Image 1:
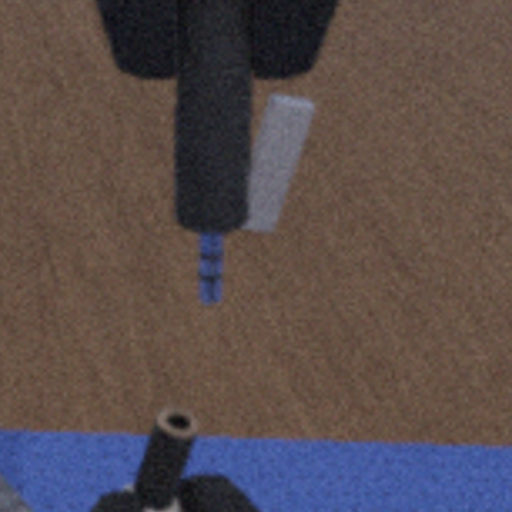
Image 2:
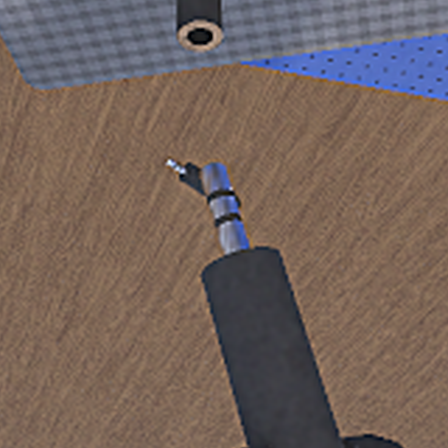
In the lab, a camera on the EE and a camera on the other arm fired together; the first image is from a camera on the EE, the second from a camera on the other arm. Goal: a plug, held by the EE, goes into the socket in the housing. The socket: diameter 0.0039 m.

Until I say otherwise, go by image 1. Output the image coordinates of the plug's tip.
(210, 299)
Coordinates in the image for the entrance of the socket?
(178, 422)
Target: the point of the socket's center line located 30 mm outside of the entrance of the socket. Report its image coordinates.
(234, 258)
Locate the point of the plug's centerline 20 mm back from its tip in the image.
(212, 178)
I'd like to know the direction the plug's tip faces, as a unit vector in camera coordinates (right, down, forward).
[-0.01, 0.90, 0.43]
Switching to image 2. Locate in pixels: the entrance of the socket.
(200, 36)
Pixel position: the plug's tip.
(211, 167)
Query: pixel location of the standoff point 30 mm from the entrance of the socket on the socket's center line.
(205, 214)
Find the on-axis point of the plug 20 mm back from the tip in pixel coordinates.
(254, 312)
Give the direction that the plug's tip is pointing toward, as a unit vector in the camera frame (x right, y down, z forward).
[-0.24, -0.79, 0.57]
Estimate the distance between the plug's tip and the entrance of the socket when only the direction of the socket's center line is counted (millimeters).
22 mm
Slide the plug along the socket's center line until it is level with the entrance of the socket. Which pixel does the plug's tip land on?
(206, 40)
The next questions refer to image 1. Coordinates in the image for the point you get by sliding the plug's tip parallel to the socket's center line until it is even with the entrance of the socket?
(169, 418)
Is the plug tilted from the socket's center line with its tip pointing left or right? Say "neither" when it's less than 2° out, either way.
Right
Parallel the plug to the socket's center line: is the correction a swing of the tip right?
No
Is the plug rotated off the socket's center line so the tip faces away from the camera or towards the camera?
Away
